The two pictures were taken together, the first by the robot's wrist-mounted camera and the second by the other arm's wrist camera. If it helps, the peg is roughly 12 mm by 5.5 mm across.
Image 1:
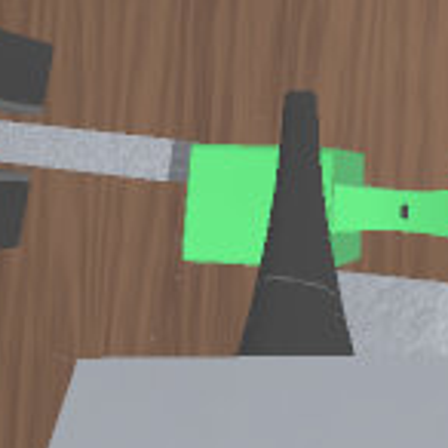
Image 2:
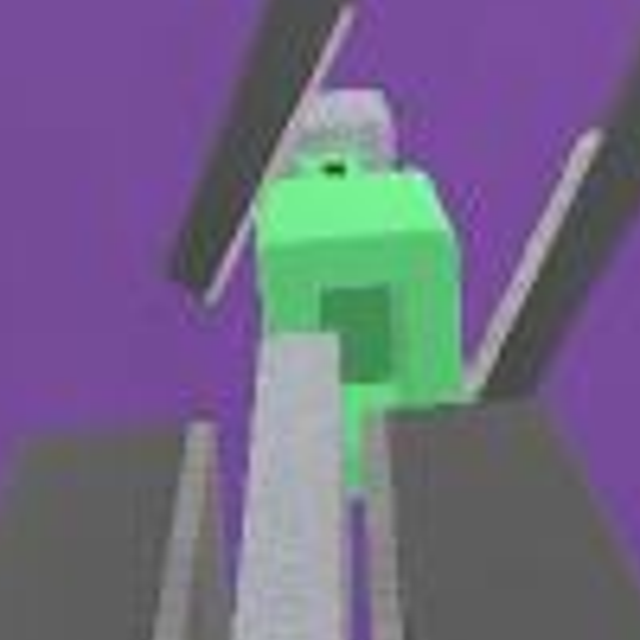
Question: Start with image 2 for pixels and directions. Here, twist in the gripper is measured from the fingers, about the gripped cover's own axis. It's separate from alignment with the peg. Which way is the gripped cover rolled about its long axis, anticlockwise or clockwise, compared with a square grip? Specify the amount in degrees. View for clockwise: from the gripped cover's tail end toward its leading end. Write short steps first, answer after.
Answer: Across its leading end, its midline runs from (271, 378) to (462, 361)
Square in the fingers, that would run from (280, 331) to (452, 408)
So it's rolled about 30° clockwise
=> Clockwise, 30°

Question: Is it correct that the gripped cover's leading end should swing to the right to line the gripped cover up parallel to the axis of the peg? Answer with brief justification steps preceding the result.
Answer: Leading end at (367, 370)
30 mm back along its center line: (338, 261)
If it were straight, that would be at (361, 260)
The difference has a component of 23.1 px to the left
At about 11.44 px/mm, that's 23.1 / 11.44 = 2.0 mm
Its tail end leans asin(2.0 / 30) = 4° that way, so its leading end points to the right
=> No

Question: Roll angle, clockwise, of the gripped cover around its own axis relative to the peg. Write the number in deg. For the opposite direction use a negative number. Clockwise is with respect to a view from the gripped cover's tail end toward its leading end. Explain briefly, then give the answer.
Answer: Across its leading end, its midline runs from (271, 378) to (462, 361)
Matched to the peg, that would run from (271, 378) to (462, 361)
So it's rolled about 0°
=> 0

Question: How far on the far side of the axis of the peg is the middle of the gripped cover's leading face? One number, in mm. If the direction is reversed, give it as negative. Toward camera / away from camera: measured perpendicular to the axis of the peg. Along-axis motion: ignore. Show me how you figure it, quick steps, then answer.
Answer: Image 2: leading end at (367, 370), peg at (305, 411)
Image 1: leading end at (213, 200), peg at (186, 161)
Let g be the gap along the axis, d the offset away from image 2's camera, and s the offset to the right in image 2
s ≈ 4.6 mm
In image 2 it looks 3.2 mm out along the axis: 0.34 g - 0.94 d + 0.04 s = 3.2
In image 1 it looks 4.3 mm out along the axis: 0.93 g + 0.36 d + 0.03 s = 4.3
Solving: g = 5.0 mm, d = -1.4 mm
=> -1.4

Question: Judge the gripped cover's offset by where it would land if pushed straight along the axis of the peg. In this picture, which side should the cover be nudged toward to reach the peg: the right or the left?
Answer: It should be nudged toward the left.
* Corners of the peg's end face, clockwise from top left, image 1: (173, 139), (204, 143), (199, 182), (167, 181)
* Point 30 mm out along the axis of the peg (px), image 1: (401, 186)
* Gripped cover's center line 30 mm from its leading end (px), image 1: (435, 211)
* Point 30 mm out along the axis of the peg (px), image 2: (309, 292)
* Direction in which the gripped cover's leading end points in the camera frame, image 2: [0.09, 0.32, -0.94]
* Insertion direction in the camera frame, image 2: [0.02, 0.33, -0.94]
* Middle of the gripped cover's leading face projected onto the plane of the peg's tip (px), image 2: (368, 392)
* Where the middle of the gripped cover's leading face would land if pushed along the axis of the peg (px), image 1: (178, 196)
